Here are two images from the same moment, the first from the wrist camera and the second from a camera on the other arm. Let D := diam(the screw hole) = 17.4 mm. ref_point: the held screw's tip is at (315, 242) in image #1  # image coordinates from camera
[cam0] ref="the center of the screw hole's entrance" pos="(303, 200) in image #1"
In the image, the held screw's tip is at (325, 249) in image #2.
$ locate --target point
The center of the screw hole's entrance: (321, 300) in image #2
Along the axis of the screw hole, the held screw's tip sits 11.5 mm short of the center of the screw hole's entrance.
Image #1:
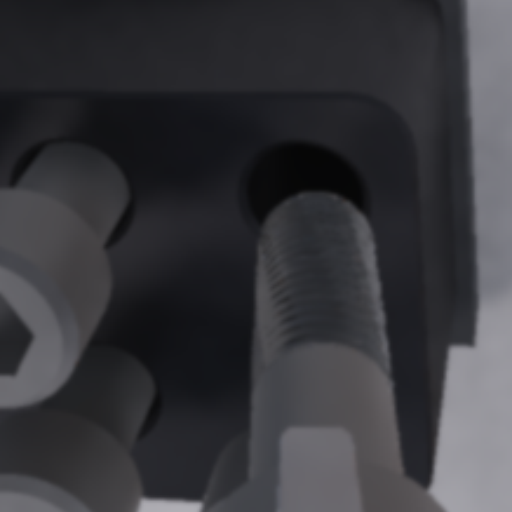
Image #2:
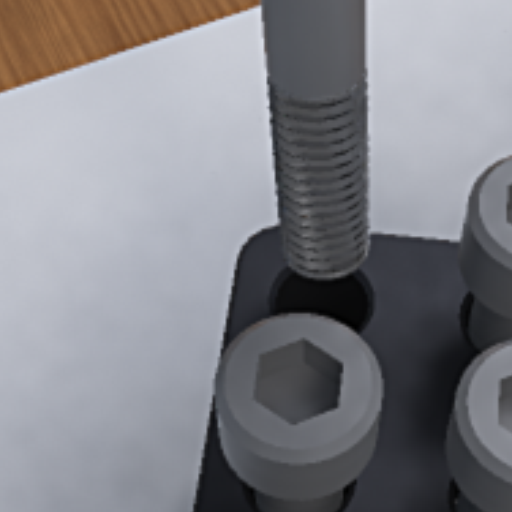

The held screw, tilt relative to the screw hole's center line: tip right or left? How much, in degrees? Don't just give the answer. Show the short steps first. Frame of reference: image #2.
Tip at (325, 249)
50 mm back along its center line: (314, 11)
If it were straight, that would be at (331, 56)
The difference has a component of 18.9 px left
At about 6.88 px/mm, that's 18.9 / 6.88 = 2.7 mm
Its rear end leans asin(2.7 / 50) = 3° that way, so its tip points right
=> 3° right
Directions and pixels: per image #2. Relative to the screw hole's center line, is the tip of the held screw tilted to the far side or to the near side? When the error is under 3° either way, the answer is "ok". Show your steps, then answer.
If it were straight, the held screw would be seen about 33° from end-on
It's seen about 45° from end-on
Its rear end leans 45 - 33 = 12° to the far side, so its tip points to the near side
=> near side
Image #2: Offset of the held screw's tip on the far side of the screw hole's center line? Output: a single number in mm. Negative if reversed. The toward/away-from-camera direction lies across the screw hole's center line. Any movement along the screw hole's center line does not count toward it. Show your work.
Image #2: tip at (325, 249), screw hole at (321, 300)
Image #1: tip at (315, 242), screw hole at (303, 200)
Let g be the gap along the axis, d the offset away from image #2's camera, and s the offset to the right in image #2
s ≈ 0.4 mm
In image #2 it looks 9.0 mm out along the axis: 0.52 g + 0.86 d = 9.0
In image #1 it looks 4.9 mm out along the axis: 0.51 g - 0.38 d + 0.77 s = 4.9
Solving: g = 11.6 mm, d = 3.5 mm
=> 3.5
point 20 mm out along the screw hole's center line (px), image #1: (278, 274)
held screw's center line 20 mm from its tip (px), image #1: (318, 315)
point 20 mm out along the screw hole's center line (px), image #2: (323, 239)
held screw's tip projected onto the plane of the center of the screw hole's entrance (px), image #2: (324, 283)
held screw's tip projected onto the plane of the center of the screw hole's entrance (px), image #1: (328, 201)
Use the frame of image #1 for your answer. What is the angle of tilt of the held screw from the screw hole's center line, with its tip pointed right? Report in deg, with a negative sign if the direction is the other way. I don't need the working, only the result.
-9
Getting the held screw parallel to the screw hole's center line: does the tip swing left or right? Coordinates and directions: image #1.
right
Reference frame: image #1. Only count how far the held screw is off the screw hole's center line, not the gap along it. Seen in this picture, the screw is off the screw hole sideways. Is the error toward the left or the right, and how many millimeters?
Toward the right, 3.4 mm
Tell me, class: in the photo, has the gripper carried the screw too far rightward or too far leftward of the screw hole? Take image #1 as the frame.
It has carried it too far rightward.
